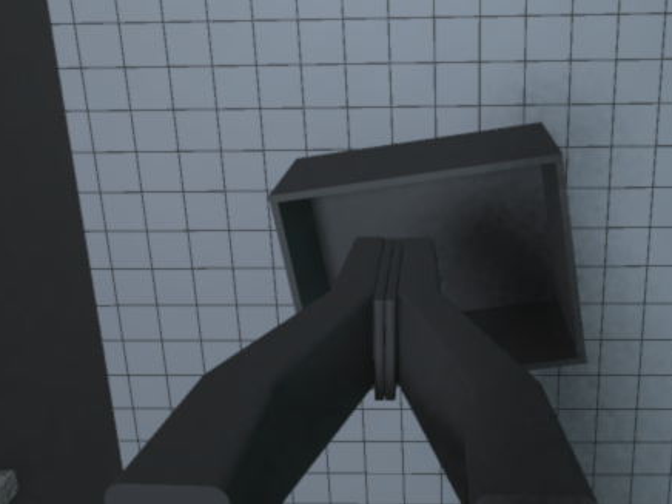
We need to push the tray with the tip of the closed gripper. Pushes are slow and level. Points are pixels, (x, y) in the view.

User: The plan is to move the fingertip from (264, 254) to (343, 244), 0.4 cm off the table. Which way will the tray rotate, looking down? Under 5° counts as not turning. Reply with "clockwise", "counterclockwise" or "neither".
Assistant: neither
